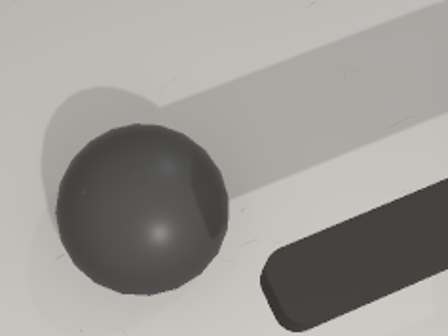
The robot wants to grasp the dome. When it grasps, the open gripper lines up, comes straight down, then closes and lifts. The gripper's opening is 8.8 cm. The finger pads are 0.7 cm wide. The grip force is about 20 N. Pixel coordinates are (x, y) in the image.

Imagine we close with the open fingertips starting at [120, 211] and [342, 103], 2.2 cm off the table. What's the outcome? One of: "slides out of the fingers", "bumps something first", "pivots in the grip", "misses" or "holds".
bumps something first
